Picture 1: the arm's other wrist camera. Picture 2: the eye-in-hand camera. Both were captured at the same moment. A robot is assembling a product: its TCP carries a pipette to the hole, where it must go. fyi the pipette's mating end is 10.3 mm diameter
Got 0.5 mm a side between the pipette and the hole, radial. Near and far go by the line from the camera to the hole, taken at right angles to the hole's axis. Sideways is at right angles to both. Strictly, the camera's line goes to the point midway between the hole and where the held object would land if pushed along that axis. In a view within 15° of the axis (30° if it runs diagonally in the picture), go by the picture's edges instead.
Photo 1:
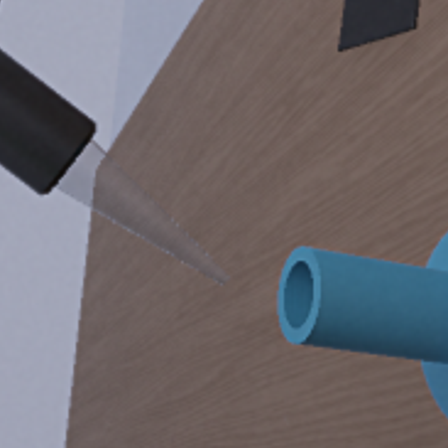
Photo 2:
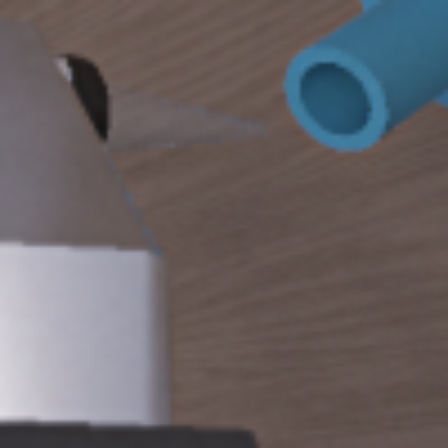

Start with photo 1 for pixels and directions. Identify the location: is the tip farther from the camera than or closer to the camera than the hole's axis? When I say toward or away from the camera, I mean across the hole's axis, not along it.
farther
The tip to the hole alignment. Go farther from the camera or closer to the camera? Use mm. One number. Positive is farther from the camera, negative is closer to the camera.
-3
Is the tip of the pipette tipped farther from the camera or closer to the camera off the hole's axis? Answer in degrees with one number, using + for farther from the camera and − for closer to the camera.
-4
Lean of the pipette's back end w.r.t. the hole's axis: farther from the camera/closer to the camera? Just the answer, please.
farther
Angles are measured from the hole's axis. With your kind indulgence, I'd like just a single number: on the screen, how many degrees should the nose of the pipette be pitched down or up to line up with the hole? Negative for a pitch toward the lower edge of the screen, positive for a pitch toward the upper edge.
+27°
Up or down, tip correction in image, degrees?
Up 27°
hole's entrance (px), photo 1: (298, 294)
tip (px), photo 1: (226, 280)
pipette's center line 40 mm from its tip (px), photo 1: (41, 138)
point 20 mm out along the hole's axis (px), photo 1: (189, 277)
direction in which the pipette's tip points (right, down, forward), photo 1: [0.79, 0.62, 0.05]
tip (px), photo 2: (261, 131)
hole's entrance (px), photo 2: (334, 99)
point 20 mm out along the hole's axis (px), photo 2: (247, 158)
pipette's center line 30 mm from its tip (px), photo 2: (95, 117)
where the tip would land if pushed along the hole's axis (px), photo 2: (313, 96)
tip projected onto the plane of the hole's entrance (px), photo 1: (289, 290)
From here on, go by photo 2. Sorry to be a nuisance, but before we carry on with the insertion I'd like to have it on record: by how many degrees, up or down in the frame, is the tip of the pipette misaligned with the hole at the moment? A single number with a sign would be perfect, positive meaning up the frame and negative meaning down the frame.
-26°
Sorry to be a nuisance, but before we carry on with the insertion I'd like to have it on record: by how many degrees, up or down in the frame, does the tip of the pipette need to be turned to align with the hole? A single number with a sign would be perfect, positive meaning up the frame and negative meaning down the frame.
+26°
